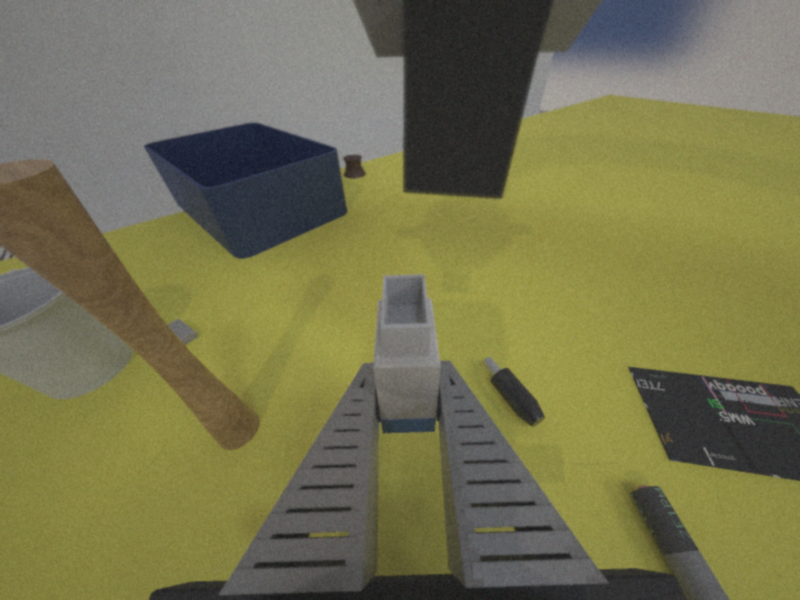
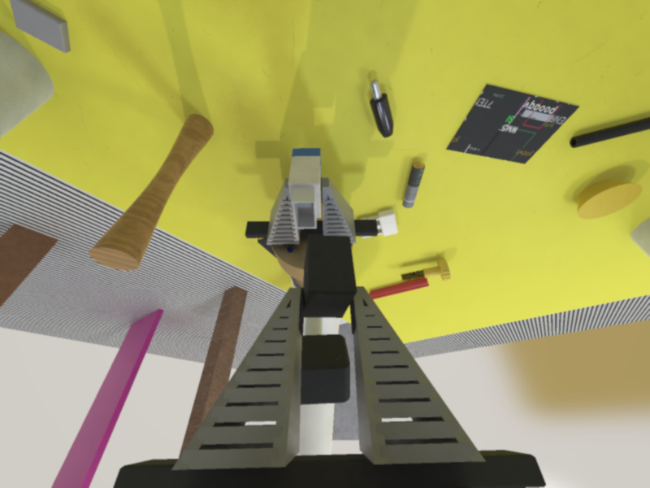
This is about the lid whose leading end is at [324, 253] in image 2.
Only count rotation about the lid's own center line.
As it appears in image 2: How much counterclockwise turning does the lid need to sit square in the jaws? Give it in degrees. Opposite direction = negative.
9
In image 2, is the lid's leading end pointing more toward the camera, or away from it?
Away
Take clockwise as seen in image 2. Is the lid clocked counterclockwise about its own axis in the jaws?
No
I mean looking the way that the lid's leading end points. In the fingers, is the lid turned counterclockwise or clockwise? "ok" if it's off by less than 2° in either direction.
Clockwise
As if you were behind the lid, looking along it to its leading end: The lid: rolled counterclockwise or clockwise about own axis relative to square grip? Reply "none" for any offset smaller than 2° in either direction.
Clockwise
